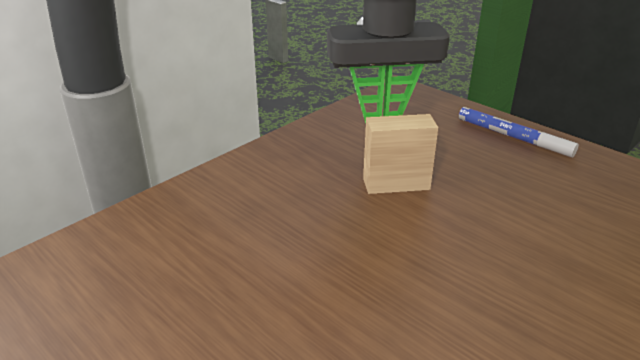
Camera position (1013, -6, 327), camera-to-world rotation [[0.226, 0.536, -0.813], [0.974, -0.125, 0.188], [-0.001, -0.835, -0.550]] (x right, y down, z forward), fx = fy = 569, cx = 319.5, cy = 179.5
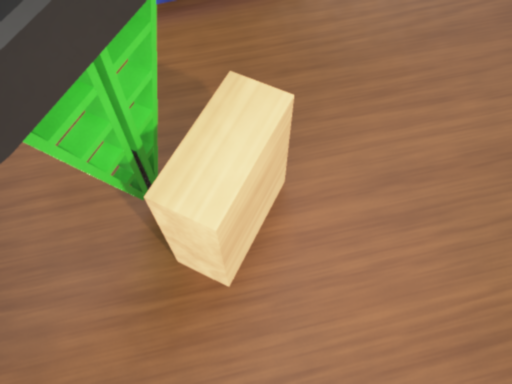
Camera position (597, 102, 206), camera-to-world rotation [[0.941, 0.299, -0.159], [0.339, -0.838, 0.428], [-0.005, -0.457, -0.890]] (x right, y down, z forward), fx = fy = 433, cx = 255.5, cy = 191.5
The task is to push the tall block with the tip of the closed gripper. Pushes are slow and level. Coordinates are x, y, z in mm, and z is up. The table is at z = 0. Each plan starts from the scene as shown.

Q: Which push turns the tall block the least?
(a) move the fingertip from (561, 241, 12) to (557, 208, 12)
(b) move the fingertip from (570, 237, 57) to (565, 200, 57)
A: (a)
